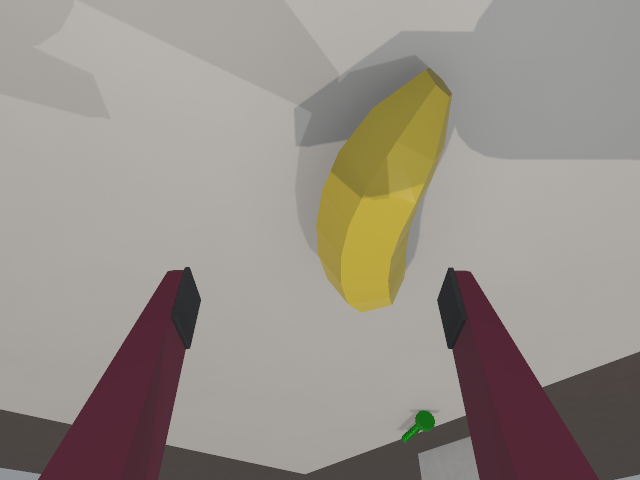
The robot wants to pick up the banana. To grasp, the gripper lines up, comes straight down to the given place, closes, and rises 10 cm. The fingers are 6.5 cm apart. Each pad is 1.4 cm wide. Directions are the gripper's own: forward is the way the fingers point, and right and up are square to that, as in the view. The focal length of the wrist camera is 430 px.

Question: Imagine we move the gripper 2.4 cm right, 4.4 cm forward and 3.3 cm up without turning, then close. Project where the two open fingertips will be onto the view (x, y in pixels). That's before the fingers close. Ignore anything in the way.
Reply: (288, 83) and (523, 83)

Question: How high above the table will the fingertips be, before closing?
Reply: 1.5 cm

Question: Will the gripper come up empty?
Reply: Yes

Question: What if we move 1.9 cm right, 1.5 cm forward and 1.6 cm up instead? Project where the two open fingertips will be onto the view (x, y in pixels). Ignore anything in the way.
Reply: (268, 199) and (517, 200)

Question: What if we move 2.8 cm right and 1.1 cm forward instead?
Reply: (302, 252) and (533, 253)

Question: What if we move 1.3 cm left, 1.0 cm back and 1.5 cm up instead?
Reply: (116, 278) and (406, 279)

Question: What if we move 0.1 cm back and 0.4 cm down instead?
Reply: (198, 293) and (439, 294)

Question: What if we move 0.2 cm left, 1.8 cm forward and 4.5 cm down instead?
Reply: (225, 318) and (401, 318)

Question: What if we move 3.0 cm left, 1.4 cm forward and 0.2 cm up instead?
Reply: (99, 241) and (329, 241)

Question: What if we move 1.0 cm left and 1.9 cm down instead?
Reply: (174, 321) and (394, 321)
